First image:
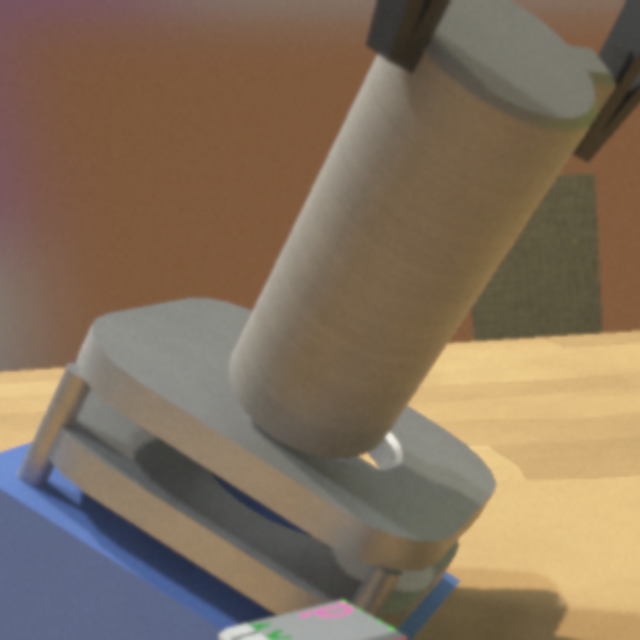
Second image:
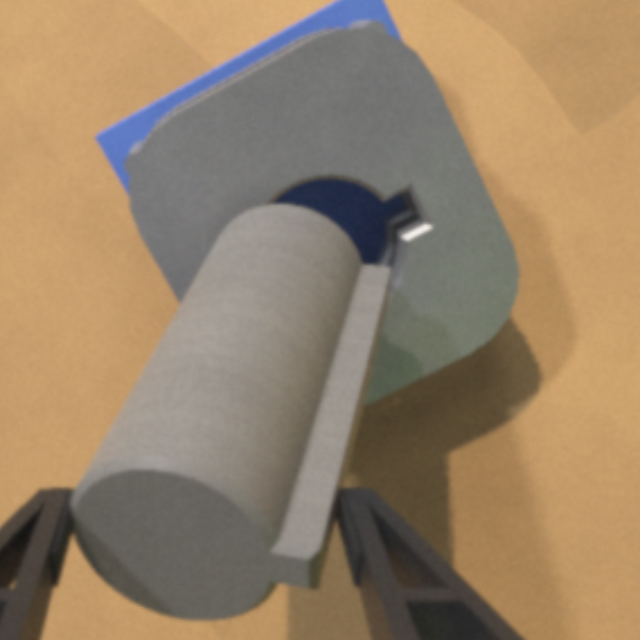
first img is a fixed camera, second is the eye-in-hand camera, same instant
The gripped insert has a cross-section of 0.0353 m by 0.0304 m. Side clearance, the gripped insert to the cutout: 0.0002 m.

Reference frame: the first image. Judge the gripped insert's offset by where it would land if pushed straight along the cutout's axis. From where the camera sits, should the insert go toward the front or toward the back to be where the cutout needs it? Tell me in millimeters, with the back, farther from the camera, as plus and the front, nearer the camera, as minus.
+7.5 mm

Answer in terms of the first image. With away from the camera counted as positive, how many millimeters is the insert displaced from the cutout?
-7.5 mm

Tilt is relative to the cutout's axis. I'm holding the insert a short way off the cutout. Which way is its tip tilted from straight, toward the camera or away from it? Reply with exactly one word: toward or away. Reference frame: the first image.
away

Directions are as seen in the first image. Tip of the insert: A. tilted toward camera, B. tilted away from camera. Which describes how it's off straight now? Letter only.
B

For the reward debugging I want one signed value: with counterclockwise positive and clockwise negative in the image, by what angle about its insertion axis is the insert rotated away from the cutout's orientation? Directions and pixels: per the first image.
-28.7°

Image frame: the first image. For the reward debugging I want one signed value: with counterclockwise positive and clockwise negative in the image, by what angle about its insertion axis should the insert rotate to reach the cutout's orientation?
28.7°

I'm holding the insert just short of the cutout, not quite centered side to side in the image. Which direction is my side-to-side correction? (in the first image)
Rightward.

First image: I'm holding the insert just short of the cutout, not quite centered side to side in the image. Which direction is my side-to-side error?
Leftward.
